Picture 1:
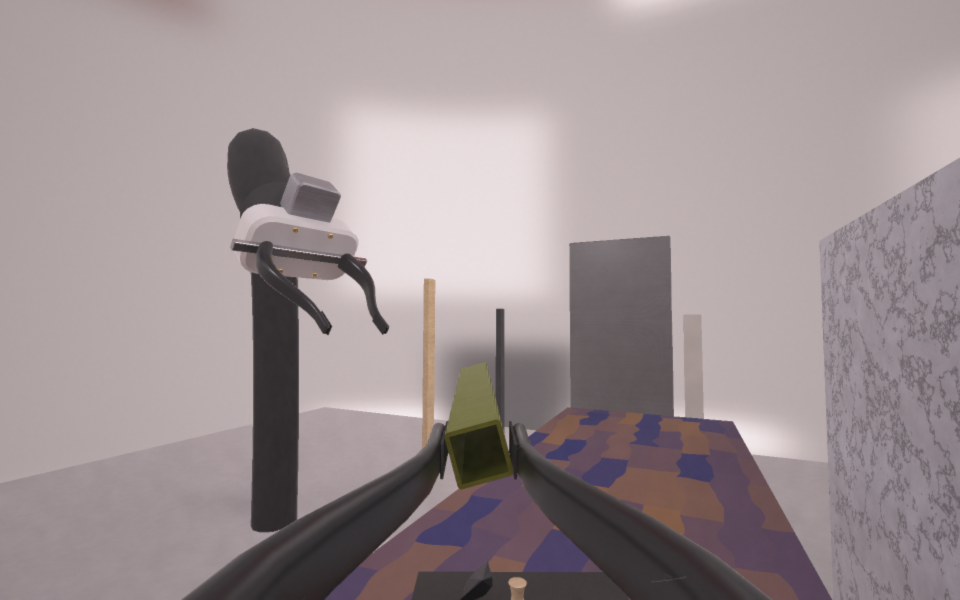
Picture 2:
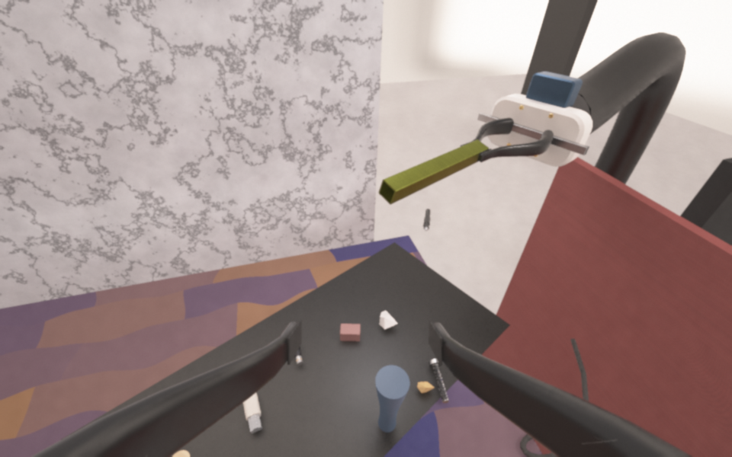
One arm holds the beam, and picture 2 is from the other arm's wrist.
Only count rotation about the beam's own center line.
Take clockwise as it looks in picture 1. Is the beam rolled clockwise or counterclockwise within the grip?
counterclockwise

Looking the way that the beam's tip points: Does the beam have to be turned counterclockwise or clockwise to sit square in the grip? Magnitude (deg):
15 deg clockwise

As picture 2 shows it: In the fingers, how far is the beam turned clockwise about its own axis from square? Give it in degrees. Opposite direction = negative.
15
